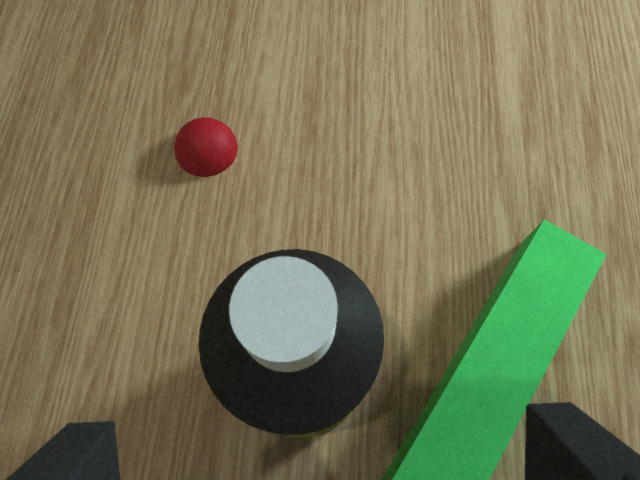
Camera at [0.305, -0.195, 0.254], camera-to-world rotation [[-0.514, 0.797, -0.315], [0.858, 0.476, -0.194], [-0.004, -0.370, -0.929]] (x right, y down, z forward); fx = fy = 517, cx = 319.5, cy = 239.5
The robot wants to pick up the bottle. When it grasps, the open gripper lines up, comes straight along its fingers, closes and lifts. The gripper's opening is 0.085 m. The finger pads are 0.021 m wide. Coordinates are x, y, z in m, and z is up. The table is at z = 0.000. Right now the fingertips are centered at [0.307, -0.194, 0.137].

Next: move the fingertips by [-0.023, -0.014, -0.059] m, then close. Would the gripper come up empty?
No.

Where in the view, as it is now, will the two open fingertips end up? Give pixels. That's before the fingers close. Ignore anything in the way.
[194, 374] and [448, 363]

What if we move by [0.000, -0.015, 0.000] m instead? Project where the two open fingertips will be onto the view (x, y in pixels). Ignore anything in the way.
[63, 427] and [458, 411]

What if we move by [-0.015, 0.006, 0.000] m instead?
[183, 419] and [576, 403]

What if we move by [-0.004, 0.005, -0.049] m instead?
[201, 457] and [486, 445]
